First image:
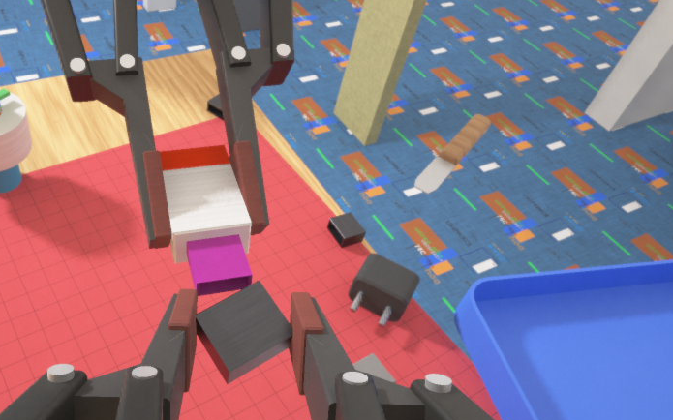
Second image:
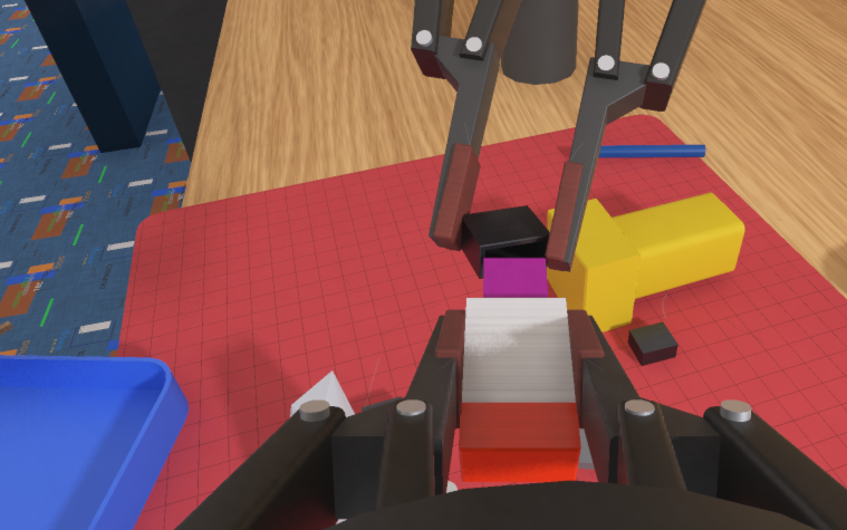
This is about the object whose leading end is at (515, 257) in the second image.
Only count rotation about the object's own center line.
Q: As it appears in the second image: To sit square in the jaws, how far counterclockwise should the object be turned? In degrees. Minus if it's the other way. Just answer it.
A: -3
